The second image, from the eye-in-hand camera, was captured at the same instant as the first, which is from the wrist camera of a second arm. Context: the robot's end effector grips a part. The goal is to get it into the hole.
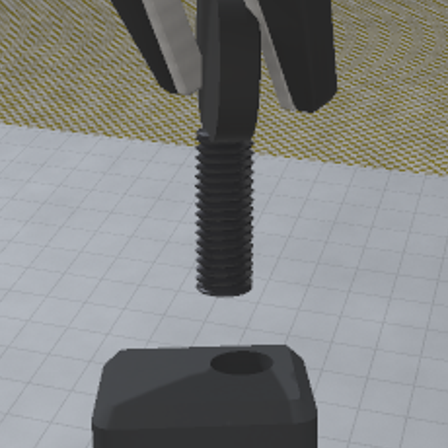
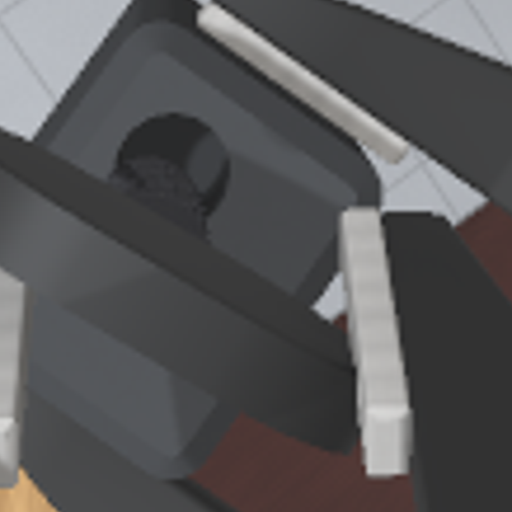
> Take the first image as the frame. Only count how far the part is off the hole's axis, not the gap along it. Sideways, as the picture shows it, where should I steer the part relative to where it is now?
Further right
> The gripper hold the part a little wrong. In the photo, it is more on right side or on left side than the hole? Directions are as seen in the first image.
Left side
